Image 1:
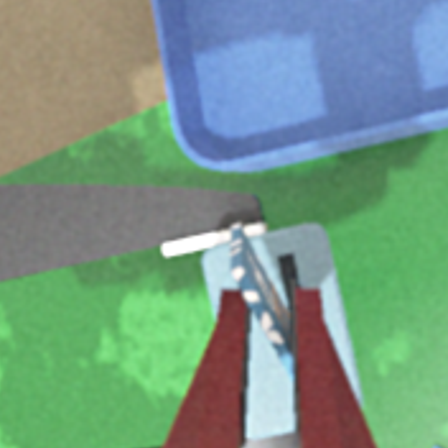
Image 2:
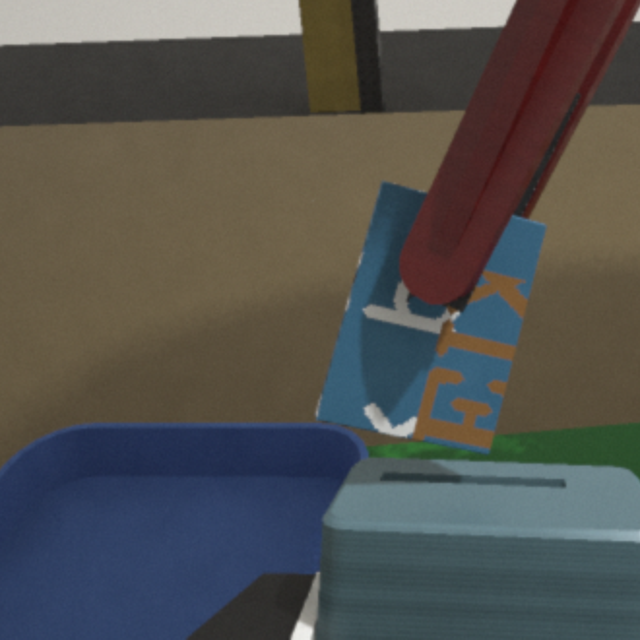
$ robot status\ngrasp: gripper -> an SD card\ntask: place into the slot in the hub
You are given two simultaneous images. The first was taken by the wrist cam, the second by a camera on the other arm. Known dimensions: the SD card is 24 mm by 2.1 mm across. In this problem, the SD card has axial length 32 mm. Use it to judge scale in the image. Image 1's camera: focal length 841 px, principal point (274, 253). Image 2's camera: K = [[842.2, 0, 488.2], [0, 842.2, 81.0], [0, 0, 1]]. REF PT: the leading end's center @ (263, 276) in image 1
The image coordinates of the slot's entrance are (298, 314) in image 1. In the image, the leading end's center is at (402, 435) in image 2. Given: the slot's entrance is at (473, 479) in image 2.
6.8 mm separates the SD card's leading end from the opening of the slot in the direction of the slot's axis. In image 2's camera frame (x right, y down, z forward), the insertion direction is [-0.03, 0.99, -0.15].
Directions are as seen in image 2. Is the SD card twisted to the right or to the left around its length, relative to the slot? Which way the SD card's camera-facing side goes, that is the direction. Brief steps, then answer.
Across its leading end, its midline runs from (315, 417) to (486, 452)
Matched to the slot, that would run from (317, 411) to (489, 460)
So it's rolled about 16° to the right
Answer: right
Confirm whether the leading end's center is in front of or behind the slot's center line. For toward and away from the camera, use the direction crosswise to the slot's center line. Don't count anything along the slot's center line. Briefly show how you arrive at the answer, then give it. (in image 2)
Leading end at (402, 435), slot at (473, 479)
Gap along the axis ≈ 6.8 mm
Pushed straight in, it lands at (400, 489)
Its miss has a component of 11.1 px toward the viewer
Scale that way ≈ 2.4 px/mm
Offset = 11.1 / 2.4 = 4.6 mm
Answer: in front
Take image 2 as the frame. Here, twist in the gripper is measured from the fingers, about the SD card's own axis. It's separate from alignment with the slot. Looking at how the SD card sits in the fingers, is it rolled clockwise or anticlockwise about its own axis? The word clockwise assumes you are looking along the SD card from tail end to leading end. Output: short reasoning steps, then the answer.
Across its leading end, its midline runs from (315, 417) to (486, 452)
Square in the fingers, that would run from (323, 407) to (487, 465)
So it's rolled about 28° anticlockwise
Answer: anticlockwise
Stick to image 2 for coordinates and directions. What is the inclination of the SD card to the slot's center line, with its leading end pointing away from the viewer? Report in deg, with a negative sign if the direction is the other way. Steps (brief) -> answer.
If it were straight, the SD card would be seen about 76° from end-on
It's seen about 75° from end-on
Its tail end leans 76 - 75 = 1° toward the viewer, so its leading end points away from the viewer
Answer: 1
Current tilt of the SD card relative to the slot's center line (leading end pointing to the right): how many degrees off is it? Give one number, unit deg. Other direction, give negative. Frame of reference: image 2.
-13
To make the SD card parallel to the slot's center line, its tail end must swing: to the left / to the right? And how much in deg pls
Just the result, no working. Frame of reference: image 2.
left, 13°
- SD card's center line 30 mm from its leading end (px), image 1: (269, 326)
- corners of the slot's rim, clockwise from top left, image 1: (276, 256), (293, 252), (319, 371), (302, 375)
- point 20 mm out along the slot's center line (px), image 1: (301, 324)
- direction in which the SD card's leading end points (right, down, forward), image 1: [-0.05, -0.25, 0.97]
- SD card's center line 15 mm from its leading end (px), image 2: (432, 324)
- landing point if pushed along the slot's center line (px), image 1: (264, 274)
